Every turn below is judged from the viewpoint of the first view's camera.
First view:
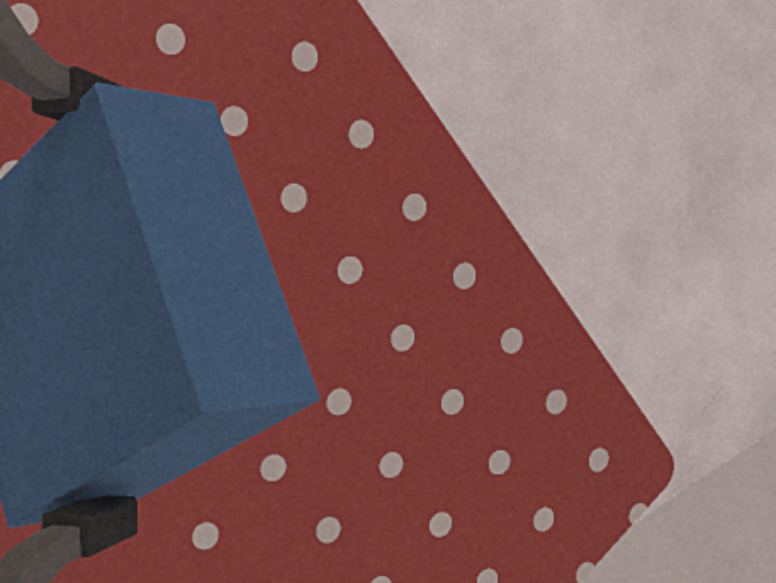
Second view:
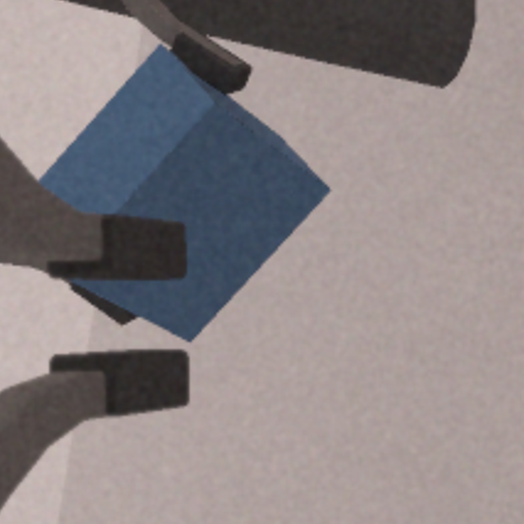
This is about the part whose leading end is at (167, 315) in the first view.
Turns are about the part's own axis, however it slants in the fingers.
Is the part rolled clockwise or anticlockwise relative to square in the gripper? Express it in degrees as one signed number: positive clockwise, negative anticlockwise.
-24

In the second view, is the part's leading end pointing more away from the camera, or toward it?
toward
